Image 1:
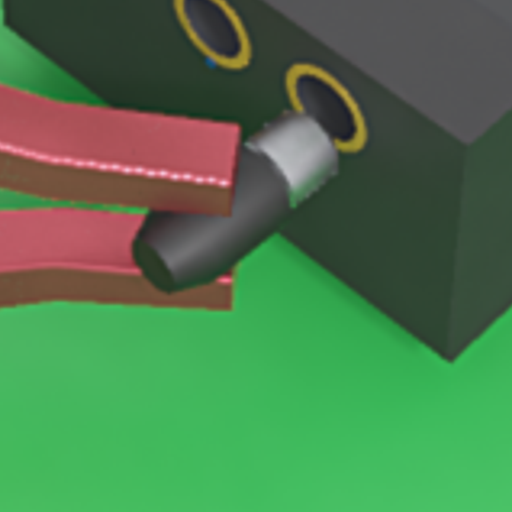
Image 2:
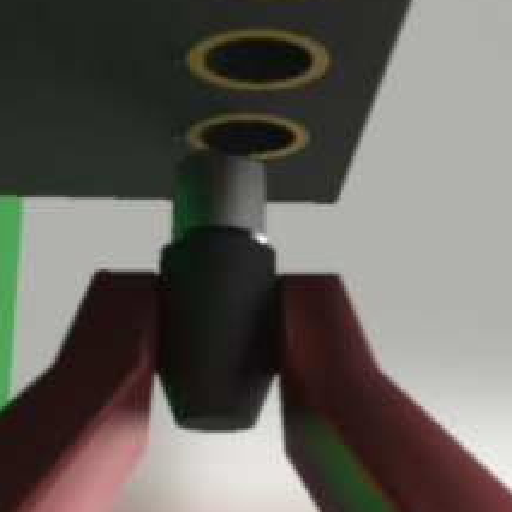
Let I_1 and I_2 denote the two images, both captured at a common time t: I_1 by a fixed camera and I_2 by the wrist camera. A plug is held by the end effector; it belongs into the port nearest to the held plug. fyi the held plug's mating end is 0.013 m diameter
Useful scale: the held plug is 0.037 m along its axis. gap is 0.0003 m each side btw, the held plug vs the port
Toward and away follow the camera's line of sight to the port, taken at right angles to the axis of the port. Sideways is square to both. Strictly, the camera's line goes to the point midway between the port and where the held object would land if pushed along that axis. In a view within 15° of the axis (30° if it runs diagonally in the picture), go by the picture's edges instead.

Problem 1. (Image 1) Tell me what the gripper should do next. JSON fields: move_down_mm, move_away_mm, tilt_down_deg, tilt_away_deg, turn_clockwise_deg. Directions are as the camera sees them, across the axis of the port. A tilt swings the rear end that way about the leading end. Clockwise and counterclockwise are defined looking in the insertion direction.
{"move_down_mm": -2.6, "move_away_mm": -3.0, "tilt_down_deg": 2, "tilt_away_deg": -1, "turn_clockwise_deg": 0}
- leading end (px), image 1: [317, 136]
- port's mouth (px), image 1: [326, 107]
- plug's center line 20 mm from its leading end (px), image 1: [230, 204]
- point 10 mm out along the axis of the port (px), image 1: [284, 143]
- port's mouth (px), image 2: [247, 137]
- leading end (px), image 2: [219, 159]
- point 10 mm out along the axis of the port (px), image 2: [247, 205]
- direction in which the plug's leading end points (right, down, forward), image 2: [0.01, -0.94, 0.35]
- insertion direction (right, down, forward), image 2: [0.01, -0.95, 0.31]
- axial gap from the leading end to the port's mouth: 3.0 mm
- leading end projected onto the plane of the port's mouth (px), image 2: [219, 139]
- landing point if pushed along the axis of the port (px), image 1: [329, 125]
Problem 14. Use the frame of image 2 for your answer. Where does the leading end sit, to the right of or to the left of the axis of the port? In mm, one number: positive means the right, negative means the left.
-3.9
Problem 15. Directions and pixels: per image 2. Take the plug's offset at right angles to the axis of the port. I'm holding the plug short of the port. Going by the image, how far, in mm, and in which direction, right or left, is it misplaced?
3.9 mm, left
